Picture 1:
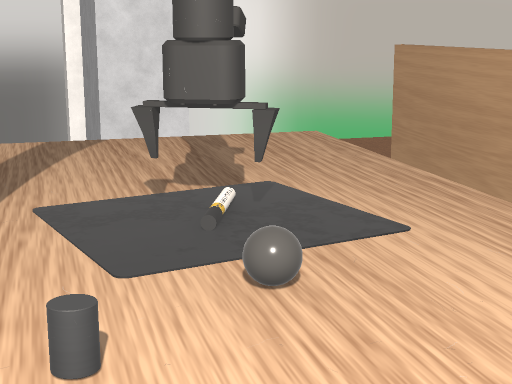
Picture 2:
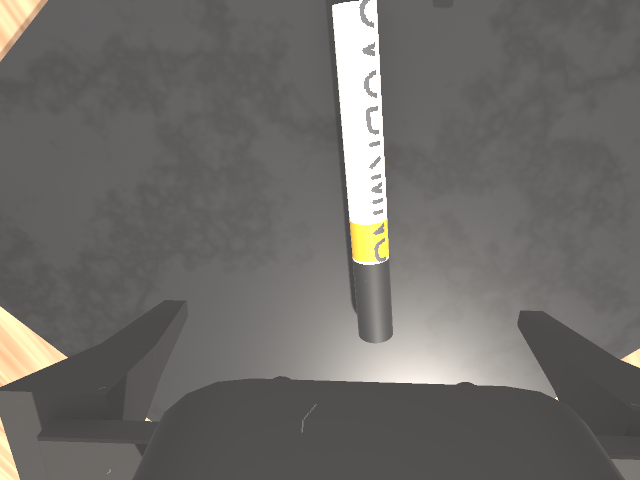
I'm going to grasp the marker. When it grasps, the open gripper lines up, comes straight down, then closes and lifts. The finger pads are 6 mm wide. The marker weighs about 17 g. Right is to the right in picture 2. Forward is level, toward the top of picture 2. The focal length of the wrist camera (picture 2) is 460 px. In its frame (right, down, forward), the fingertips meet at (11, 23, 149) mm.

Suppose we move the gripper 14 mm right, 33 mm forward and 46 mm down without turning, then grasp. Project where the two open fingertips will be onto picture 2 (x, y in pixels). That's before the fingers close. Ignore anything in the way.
(248, 173) and (525, 180)

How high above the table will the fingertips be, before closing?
18 mm

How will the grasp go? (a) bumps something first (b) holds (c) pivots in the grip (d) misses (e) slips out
d

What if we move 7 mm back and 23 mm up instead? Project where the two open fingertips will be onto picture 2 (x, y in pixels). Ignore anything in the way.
(167, 370) and (544, 382)

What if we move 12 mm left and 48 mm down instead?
(192, 247) and (447, 255)

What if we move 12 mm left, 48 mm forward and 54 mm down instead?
(183, 129) and (456, 136)
